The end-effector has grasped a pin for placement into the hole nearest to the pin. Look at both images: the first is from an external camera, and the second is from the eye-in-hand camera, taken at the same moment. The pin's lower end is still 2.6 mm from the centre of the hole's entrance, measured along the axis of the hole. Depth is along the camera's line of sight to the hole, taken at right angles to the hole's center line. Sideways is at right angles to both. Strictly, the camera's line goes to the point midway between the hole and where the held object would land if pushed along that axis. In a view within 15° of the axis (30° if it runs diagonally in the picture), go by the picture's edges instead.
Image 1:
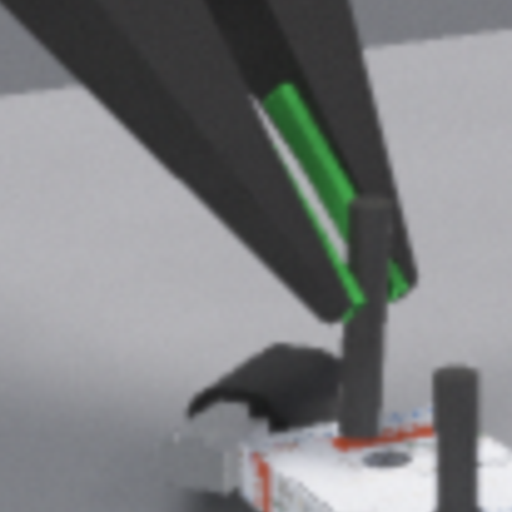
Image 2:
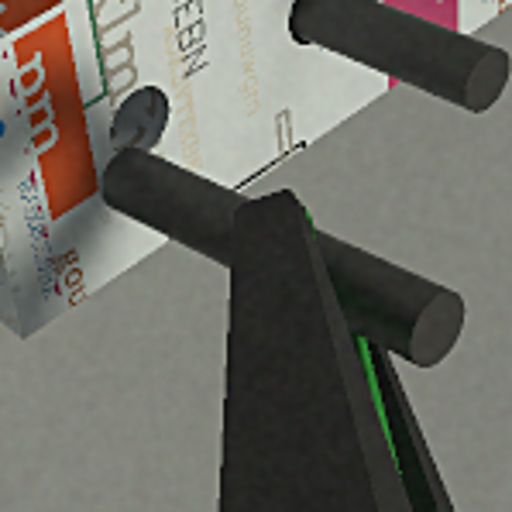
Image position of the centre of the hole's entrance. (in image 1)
(387, 460)
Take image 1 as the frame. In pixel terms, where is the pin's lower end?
(358, 433)
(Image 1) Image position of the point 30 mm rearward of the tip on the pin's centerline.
(370, 210)
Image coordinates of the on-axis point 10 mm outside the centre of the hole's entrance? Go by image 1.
(385, 386)
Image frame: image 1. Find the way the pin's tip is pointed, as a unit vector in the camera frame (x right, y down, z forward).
[-0.03, 0.92, 0.40]
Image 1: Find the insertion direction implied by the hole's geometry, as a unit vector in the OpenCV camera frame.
[0.05, 0.92, 0.40]
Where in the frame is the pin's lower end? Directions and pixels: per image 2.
(126, 178)
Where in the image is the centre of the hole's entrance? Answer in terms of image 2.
(140, 122)
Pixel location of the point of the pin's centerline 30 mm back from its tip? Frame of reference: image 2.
(425, 323)
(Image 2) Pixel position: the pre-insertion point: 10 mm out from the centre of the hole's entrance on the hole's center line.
(223, 168)
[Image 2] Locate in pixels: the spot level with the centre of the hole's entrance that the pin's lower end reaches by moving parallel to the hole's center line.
(105, 165)
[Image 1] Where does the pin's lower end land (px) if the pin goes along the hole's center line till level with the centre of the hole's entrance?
(359, 452)
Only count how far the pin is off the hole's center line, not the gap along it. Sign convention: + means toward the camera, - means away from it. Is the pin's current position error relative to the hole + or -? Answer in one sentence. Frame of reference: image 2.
The error is +.
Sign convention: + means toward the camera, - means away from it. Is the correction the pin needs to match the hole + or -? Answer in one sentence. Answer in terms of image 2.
The correction is -.
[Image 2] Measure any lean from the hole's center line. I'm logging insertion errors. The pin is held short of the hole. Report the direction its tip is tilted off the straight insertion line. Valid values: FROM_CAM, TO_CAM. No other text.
FROM_CAM
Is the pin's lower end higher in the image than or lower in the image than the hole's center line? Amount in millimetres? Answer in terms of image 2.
lower, 4.7 mm
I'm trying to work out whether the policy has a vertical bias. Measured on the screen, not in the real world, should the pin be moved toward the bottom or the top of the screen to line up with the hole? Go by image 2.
Top
